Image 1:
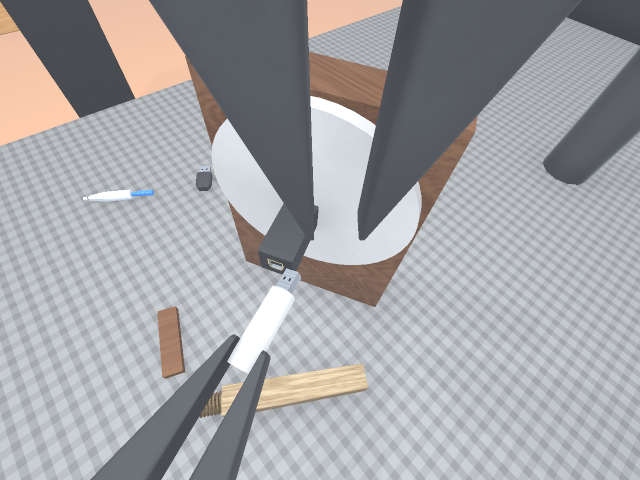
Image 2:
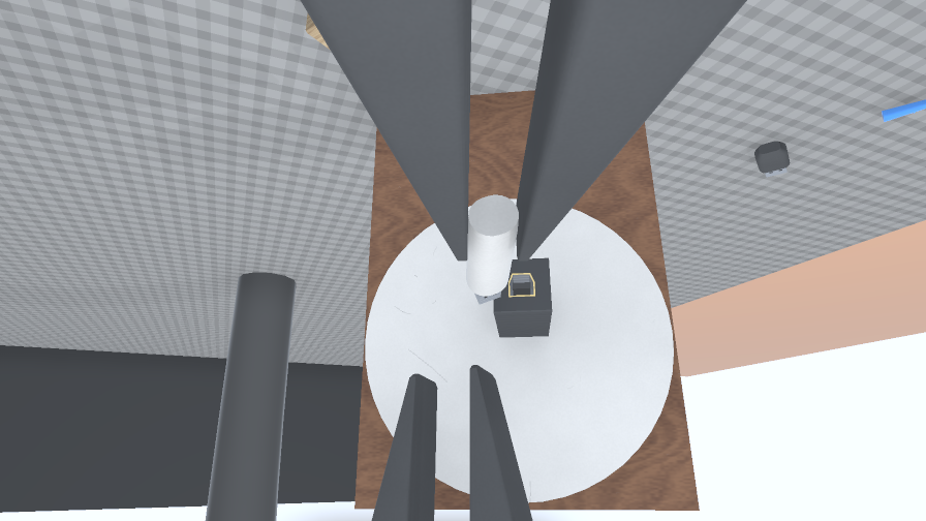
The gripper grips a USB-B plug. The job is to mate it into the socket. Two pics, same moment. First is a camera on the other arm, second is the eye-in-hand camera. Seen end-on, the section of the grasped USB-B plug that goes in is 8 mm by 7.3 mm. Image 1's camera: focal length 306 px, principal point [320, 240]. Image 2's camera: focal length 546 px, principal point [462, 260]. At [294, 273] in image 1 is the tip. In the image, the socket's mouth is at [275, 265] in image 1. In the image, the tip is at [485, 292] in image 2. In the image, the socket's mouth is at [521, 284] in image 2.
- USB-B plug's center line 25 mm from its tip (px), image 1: [271, 314]
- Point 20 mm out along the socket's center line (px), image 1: [259, 296]
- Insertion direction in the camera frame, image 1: [0.34, -0.78, 0.53]
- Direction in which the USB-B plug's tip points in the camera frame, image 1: [0.45, -0.78, 0.43]
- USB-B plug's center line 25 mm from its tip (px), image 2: [488, 261]
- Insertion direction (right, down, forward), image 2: [0.11, 0.34, 0.93]
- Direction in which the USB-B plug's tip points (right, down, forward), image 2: [0.00, 0.43, 0.90]
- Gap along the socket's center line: 2 mm
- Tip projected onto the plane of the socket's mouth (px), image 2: [486, 293]
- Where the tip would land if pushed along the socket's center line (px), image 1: [296, 270]
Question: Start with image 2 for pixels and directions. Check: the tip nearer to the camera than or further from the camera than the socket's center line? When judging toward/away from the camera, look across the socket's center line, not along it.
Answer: Nearer
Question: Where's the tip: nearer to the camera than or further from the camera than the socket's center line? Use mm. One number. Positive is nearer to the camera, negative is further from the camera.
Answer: 1
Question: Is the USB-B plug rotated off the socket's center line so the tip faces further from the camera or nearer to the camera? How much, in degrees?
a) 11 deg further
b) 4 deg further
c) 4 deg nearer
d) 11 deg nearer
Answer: c
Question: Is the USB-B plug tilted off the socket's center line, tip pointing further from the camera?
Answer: No
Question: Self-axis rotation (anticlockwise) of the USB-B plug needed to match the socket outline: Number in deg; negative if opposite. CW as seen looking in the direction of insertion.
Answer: -22
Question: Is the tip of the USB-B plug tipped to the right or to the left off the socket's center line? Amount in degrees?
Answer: Left, 7 deg
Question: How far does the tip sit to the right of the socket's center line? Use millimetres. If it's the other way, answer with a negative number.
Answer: -13
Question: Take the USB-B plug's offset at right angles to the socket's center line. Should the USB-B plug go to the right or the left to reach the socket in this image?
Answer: The right
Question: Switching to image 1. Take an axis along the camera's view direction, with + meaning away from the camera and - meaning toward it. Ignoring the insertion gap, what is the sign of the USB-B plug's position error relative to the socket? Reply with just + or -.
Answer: -
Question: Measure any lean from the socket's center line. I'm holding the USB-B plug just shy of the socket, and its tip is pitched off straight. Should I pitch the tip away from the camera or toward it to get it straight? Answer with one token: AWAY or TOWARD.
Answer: AWAY
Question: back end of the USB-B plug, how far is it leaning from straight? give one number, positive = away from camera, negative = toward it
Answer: +7°
